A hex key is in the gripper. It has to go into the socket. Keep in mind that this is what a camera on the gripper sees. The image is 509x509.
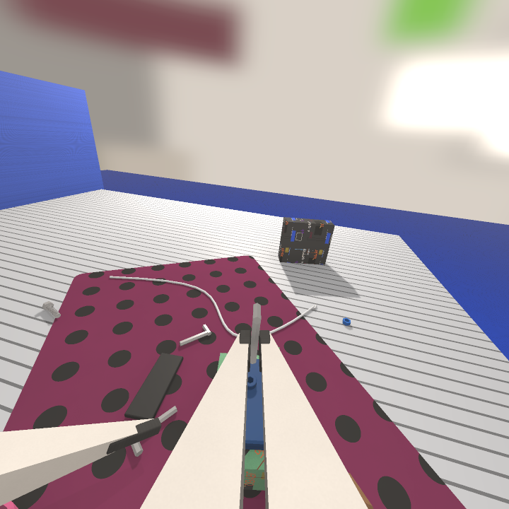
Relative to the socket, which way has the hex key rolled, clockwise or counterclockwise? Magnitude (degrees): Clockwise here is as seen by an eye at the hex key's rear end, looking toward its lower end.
Can't tell exactly from this view: somewhere between 15 deg clockwise and 22 deg counterclockwise. I'd look again from closer, or from another side.

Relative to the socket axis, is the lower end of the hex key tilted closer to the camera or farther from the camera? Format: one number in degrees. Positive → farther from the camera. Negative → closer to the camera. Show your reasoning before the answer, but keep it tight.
Lower end at (252, 361)
30 mm back along its center line: (256, 324)
If it were straight, that would be at (256, 327)
The difference has a component of 3.1 px farther from the camera
At about 1.15 px/mm, that's 3.1 / 1.15 = 2.7 mm
Its rear end leans asin(2.7 / 30) = 5° that way, so its lower end points closer to the camera
Final answer: -5

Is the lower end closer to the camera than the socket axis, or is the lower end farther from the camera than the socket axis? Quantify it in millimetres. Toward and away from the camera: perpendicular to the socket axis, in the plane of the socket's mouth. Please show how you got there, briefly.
Lower end at (252, 361), socket at (250, 379)
Gap along the axis ≈ 41.8 mm
Pushed straight in, it lands at (247, 399)
Its miss has a component of 20.0 px closer to the camera
Scale that way ≈ 1.23 px/mm
Offset = 20.0 / 1.23 = 16.3 mm
Final answer: Closer, 16.3 mm

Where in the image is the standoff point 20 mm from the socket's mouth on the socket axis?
(252, 362)

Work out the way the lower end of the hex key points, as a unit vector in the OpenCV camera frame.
[-0.08, 0.93, 0.36]

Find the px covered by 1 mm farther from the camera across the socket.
1.1

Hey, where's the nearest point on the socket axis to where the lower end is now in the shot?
(254, 342)

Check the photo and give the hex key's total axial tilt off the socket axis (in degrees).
5 deg
